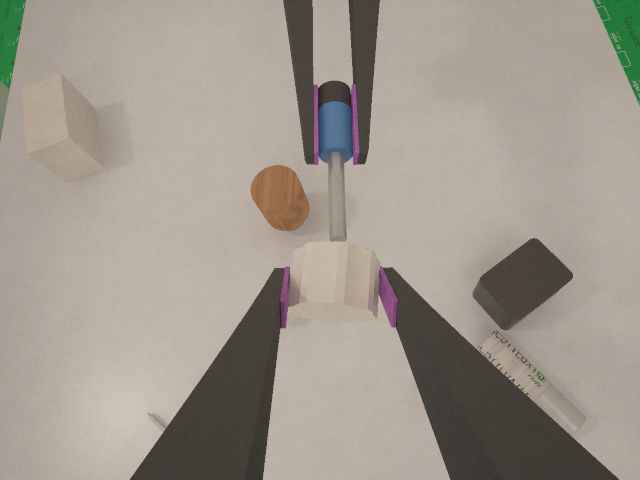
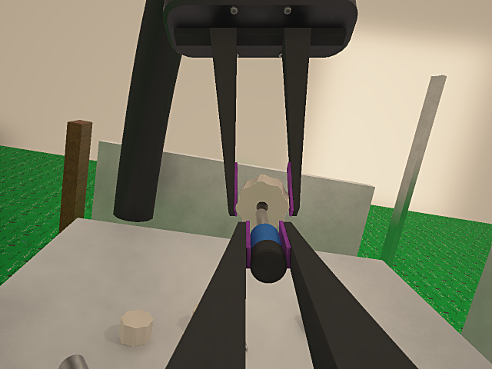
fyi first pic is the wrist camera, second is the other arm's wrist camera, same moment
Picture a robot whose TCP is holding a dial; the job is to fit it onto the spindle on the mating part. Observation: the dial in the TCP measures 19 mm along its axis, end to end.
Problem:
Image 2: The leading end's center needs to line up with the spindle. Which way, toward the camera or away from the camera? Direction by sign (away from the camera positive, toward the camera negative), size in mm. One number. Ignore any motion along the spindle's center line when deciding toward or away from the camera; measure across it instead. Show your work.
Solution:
Image 2: leading end at (262, 207), spindle at (261, 214)
Image 1: leading end at (336, 256), spindle at (338, 239)
Let g be the gap along the axis, d the offset away from image 2's camera, and s the offset to the right in image 2
s ≈ 0.9 mm
In image 2 it looks 3.4 mm out along the axis: 0.3 g - 0.95 d + 0.01 s = 3.4
In image 1 it looks 5.5 mm out along the axis: 0.93 g + 0.36 d - 0.08 s = 5.5
Solving: g = 6.6 mm, d = -1.5 mm
Final answer: 1.5
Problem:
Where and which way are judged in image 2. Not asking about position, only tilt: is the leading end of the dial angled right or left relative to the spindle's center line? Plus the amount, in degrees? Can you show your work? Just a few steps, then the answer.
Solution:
Leading end at (262, 207)
10 mm back along its center line: (263, 202)
If it were straight, that would be at (261, 202)
The difference has a component of 1.9 px right
At about 1.84 px/mm, that's 1.9 / 1.84 = 1.0 mm
Its rear end leans asin(1.0 / 10) = 6° that way, so its leading end points left
Final answer: Left, 6°
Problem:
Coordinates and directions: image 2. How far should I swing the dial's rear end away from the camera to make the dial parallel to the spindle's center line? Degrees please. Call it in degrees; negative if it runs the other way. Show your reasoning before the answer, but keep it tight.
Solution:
Leading end at (262, 207)
10 mm back along its center line: (263, 202)
If it were straight, that would be at (261, 202)
The difference has a component of 0.5 px away from the camera
At about 1.77 px/mm, that's 0.5 / 1.77 = 0.3 mm
Its rear end leans asin(0.3 / 10) = 2° that way, so its leading end points toward the camera
Final answer: -2
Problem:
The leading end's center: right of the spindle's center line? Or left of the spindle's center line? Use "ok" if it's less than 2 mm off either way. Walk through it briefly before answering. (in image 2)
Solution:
Leading end at (262, 207), spindle at (261, 214)
Gap along the axis ≈ 6.6 mm
Pushed straight on, it lands at (262, 211)
Its miss has a component of 1.8 px right
Scale that way ≈ 2.0 px/mm
Offset = 1.8 / 2.0 = 0.9 mm
Final answer: ok
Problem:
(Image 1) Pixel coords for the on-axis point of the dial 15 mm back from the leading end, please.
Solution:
(332, 302)
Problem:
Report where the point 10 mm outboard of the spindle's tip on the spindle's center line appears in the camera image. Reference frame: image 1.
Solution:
(339, 268)
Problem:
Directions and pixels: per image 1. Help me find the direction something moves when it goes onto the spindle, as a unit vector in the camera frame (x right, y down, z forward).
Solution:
[-0.01, -0.93, 0.37]
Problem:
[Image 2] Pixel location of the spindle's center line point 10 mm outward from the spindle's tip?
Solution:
(260, 208)
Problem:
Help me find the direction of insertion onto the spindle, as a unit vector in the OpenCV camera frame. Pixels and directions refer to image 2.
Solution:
[0.00, 0.22, -0.98]
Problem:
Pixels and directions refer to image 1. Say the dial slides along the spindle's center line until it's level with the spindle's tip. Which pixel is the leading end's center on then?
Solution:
(336, 237)
